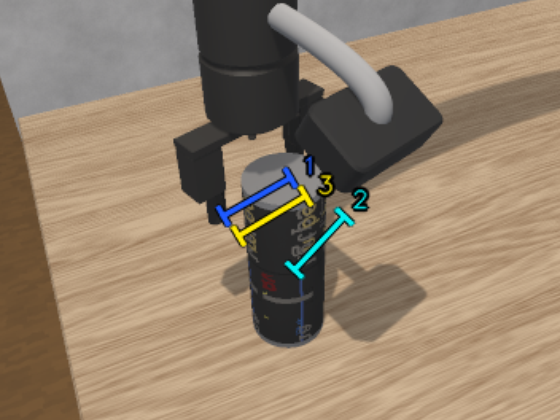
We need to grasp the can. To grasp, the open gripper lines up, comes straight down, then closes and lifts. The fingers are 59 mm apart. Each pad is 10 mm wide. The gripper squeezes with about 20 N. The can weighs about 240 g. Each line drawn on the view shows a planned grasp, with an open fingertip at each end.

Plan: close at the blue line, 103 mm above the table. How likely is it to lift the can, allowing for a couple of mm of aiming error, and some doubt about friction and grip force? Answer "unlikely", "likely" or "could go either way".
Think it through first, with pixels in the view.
Open fingertips: (223, 215) and (290, 177)
Way in: clear.
The fingers overlap it by 31 mm from their tips.
They meet a corner or a slope.
That's too steep for friction to hold.
Answer: unlikely
